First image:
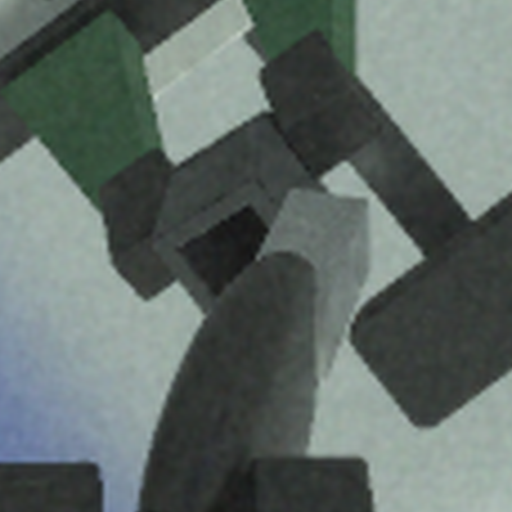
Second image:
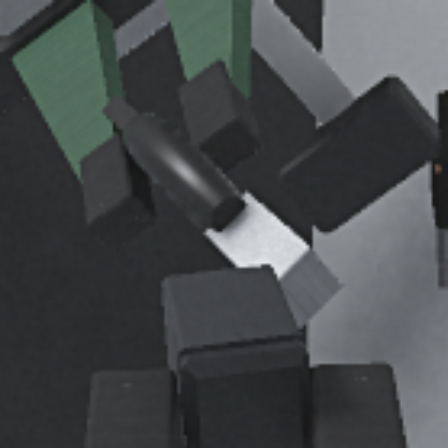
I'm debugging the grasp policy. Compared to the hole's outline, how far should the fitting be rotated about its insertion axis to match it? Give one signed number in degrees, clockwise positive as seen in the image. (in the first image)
-35.0°

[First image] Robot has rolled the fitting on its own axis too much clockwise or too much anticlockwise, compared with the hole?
clockwise

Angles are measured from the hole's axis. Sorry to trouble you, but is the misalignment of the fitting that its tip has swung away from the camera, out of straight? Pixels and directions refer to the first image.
No

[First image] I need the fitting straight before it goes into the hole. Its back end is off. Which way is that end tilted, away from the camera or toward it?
Away from the camera.

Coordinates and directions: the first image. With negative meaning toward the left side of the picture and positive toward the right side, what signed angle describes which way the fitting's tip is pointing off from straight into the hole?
+10.7°

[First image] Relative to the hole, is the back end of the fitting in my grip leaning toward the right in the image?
No

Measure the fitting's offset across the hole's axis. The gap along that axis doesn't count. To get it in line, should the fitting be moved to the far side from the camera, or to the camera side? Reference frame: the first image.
To the far side from the camera, 8.0 mm.

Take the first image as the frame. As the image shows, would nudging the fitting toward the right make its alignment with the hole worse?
Yes

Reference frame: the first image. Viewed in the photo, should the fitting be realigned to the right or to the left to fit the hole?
Left

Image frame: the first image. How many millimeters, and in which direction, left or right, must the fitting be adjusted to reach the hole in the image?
9.8 mm, left
